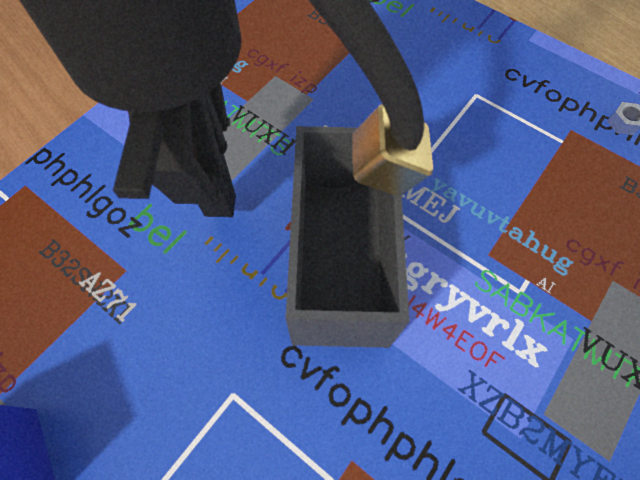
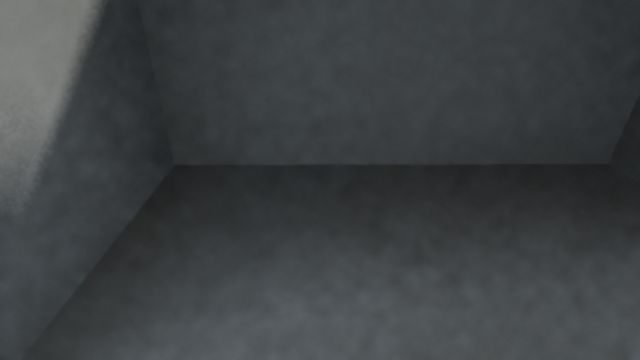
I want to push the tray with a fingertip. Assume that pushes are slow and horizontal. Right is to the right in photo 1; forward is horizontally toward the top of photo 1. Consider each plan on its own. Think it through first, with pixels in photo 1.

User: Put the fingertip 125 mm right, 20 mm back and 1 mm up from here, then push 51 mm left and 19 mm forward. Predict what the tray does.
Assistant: Center of mass: (343, 242)
Path: (430, 235) to (343, 207)
Looking along the push, its line passes 27 mm right of the center of mass.
Pushing on the right turns it counterclockwise.
Answer: It slides, and turns counterclockwise by about 25° (seen from above).

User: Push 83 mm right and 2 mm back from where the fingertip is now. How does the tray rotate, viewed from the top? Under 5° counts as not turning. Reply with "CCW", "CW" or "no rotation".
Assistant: Center of mass: (343, 242)
Path: (220, 205) to (358, 209)
Looking along the push, its line passes 28 mm left of the center of mass.
Pushing on the left turns it clockwise.
Answer: CW

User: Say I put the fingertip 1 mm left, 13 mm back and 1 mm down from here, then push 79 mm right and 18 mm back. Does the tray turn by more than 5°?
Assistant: Center of mass: (343, 242)
Path: (216, 225) to (350, 253)
Looking along the push, its line passes 1 mm right of the center of mass.
That leaves almost no lever to turn it.
Answer: No.

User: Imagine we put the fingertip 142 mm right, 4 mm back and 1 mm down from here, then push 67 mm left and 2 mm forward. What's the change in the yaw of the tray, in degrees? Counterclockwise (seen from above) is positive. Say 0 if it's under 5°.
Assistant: Center of mass: (343, 242)
Path: (455, 213) to (344, 210)
Looking along the push, its line passes 27 mm right of the center of mass.
Pushing on the right turns it counterclockwise.
Answer: 22

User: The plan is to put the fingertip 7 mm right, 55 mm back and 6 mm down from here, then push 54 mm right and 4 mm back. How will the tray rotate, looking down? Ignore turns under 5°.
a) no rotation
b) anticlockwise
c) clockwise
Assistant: Center of mass: (343, 242)
Path: (225, 295) to (321, 303)
Looking along the push, its line passes 31 mm right of the center of mass.
Pushing on the right turns it counterclockwise.
Answer: b

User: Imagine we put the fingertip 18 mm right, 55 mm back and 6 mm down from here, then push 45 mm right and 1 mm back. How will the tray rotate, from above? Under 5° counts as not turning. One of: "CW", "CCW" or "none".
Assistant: Center of mass: (343, 242)
Path: (245, 296) to (324, 298)
Looking along the push, its line passes 27 mm right of the center of mass.
Pushing on the right turns it counterclockwise.
Answer: CCW
